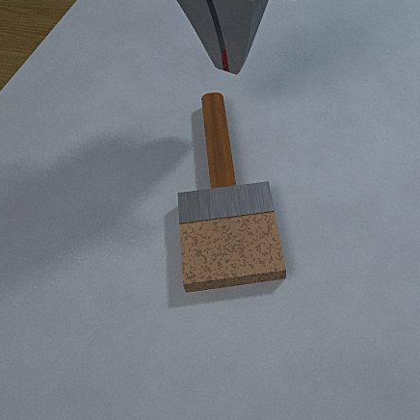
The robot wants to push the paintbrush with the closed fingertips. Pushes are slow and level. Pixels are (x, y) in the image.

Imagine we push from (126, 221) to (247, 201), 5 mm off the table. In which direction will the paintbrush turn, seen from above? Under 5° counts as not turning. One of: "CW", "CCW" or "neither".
CCW
